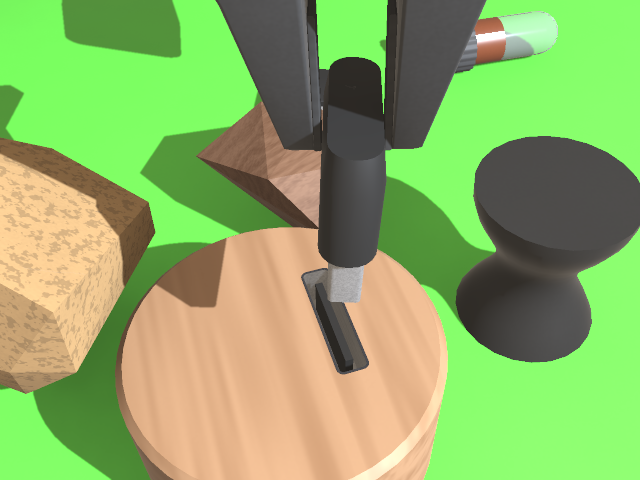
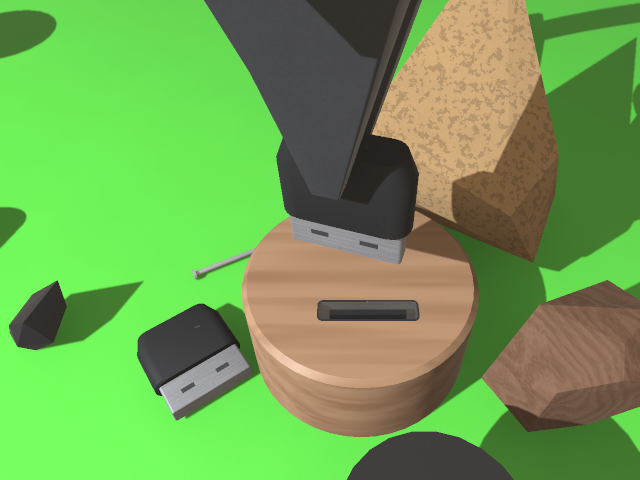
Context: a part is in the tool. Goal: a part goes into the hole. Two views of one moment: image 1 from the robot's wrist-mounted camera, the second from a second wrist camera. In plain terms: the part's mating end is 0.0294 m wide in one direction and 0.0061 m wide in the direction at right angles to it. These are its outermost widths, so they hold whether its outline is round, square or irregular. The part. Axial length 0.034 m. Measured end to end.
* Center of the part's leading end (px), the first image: [344, 244]
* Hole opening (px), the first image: [333, 317]
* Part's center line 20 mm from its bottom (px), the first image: [350, 167]
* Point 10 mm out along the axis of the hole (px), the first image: [332, 291]
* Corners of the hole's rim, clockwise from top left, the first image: [302, 275], [327, 268], [367, 365], [340, 373]
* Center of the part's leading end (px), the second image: [348, 243]
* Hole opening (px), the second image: [367, 310]
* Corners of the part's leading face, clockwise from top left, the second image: [300, 222], [406, 247], [400, 265], [292, 238]
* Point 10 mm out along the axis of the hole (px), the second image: [368, 290]
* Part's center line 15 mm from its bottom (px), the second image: [347, 203]
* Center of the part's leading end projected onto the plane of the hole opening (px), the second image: [348, 312]
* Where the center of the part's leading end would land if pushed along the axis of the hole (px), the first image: [343, 336]
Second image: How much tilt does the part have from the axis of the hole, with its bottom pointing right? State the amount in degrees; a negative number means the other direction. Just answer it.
+1
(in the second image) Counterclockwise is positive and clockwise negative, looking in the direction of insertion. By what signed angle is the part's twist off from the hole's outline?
-19°
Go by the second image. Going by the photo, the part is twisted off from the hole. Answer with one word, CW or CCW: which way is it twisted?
CW
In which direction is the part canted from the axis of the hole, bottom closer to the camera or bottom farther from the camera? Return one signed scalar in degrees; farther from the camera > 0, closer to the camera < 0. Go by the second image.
+3
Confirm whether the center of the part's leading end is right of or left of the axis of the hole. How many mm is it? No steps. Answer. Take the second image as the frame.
5.8 mm left
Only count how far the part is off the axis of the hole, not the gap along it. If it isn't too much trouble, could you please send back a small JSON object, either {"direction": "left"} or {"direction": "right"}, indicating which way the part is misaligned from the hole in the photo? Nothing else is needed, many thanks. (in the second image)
{"direction": "left"}
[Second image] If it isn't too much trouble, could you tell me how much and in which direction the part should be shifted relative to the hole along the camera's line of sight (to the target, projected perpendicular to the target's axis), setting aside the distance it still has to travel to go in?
0.8 mm away from the camera
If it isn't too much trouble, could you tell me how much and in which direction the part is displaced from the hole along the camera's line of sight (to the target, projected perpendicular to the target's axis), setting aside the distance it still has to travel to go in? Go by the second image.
0.8 mm toward the camera
